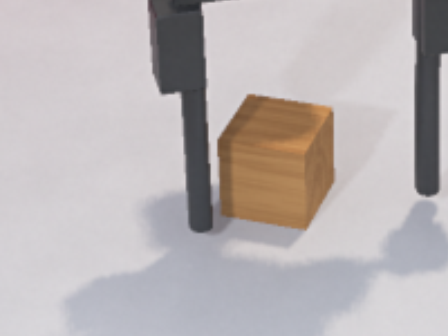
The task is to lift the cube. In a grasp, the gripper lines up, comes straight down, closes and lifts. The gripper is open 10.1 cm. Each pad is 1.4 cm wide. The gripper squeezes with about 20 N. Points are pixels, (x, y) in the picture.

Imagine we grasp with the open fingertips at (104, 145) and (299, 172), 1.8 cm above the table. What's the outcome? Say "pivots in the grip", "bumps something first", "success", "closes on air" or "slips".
bumps something first
